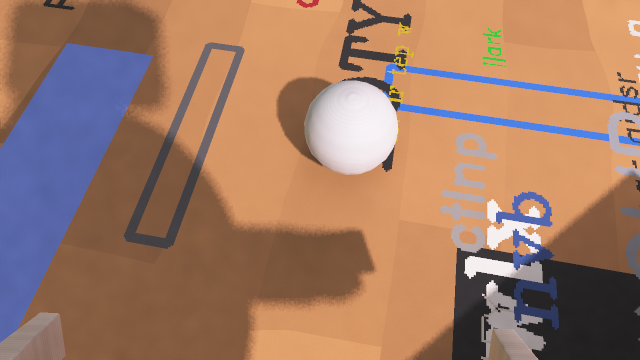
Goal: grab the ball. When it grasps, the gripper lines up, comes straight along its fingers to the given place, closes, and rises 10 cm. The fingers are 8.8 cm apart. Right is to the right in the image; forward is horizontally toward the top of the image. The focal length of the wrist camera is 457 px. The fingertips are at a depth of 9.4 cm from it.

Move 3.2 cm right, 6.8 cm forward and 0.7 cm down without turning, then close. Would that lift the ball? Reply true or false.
false
